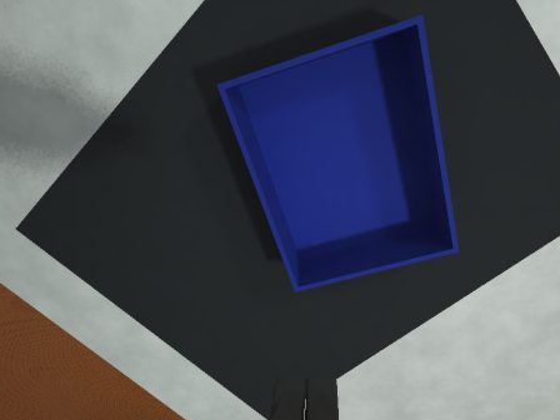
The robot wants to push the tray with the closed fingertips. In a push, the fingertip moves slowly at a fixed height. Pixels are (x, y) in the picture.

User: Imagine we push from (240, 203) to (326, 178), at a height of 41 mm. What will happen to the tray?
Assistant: It slides along with almost no turn.
